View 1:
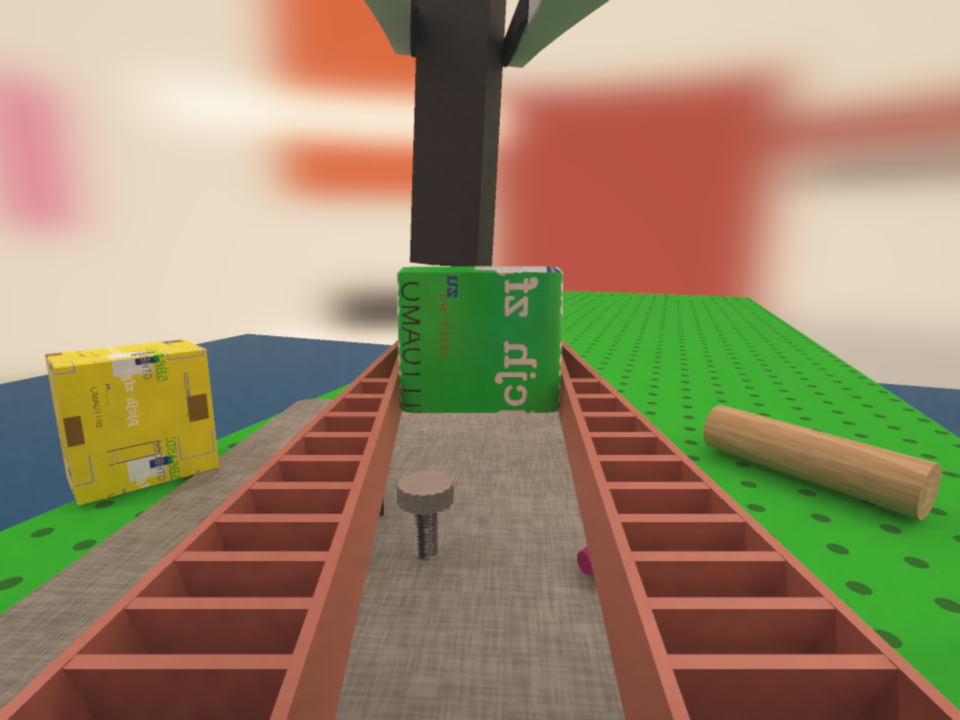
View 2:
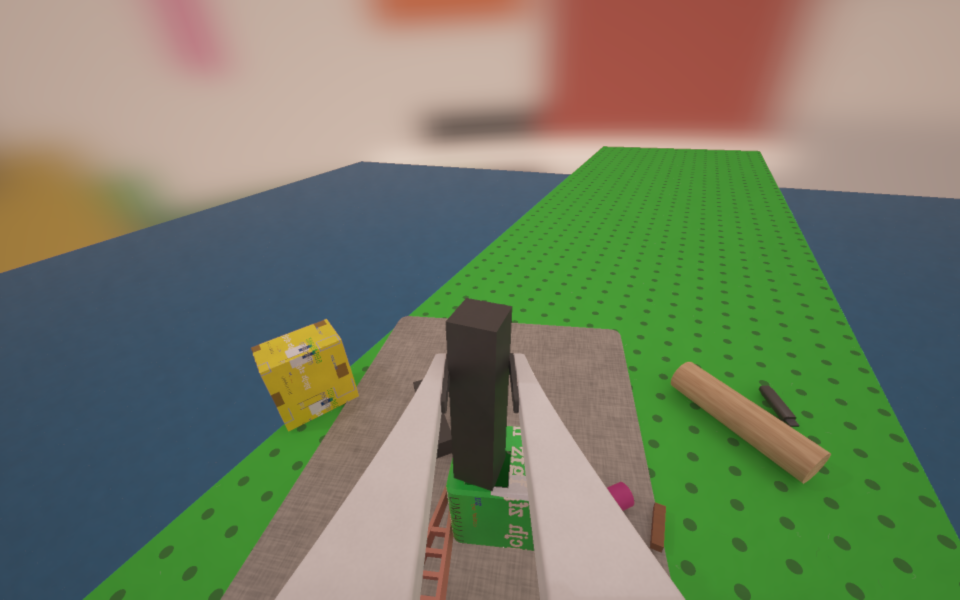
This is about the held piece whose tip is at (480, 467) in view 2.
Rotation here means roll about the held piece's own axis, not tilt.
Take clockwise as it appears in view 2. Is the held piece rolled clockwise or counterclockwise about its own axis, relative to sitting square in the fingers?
Clockwise

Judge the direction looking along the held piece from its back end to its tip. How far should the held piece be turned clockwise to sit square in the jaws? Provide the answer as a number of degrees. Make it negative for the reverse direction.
-21

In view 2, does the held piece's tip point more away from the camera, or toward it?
Away
